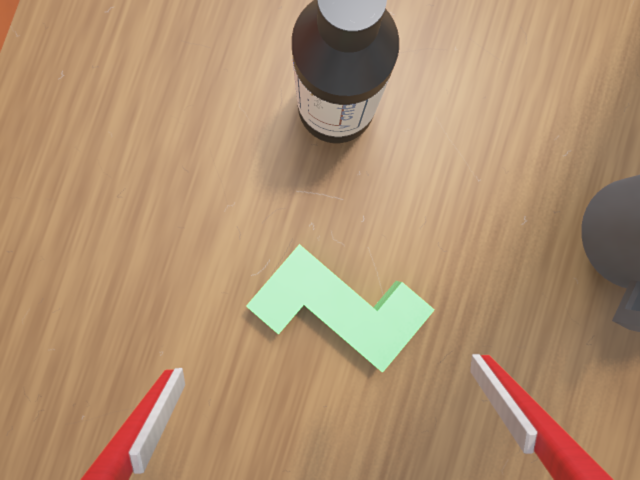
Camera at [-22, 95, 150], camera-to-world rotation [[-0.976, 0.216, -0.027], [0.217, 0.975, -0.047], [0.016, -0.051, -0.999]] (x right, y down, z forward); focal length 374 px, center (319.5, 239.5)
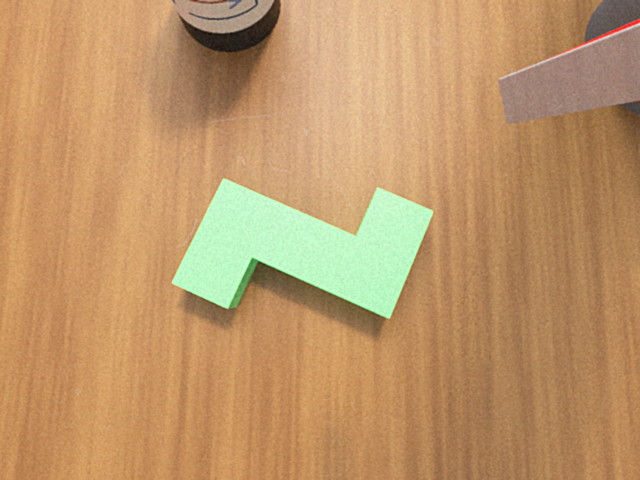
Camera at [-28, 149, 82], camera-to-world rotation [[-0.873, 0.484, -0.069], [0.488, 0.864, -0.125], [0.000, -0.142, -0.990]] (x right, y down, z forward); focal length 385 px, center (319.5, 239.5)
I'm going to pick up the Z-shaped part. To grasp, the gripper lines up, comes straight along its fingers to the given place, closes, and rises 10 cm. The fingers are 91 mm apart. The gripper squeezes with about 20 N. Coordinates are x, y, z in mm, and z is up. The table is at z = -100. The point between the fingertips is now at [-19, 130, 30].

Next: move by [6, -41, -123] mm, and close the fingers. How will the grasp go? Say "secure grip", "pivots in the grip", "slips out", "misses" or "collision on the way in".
slips out

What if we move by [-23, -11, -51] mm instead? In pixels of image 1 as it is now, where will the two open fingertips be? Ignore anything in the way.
[268, 304] and [467, 296]

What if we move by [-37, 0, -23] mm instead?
[300, 335] and [536, 324]

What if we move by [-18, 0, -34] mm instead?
[257, 340] and [479, 330]

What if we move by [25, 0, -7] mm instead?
[117, 386] and [390, 374]
